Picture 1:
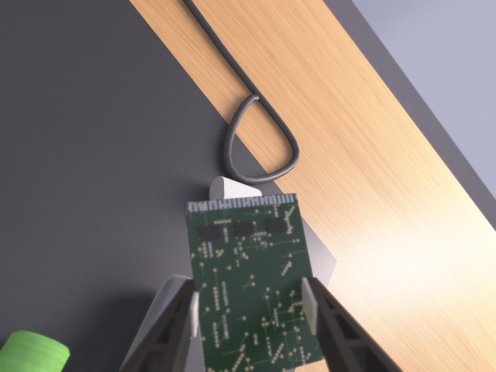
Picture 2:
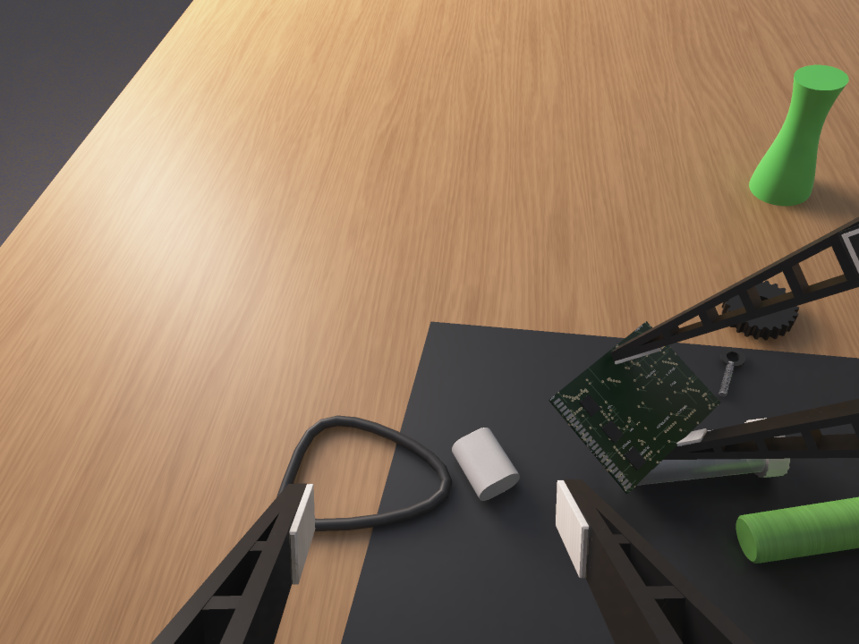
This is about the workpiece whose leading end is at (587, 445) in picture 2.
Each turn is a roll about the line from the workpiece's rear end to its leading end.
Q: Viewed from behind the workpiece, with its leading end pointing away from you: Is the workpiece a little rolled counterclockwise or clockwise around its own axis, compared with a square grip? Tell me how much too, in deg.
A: Clockwise, 17°
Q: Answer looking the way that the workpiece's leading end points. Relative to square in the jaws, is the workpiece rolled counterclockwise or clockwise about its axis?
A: Clockwise
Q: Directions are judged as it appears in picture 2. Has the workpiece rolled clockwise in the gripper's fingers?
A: No
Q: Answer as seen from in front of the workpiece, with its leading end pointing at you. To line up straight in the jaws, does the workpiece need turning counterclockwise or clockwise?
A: Clockwise
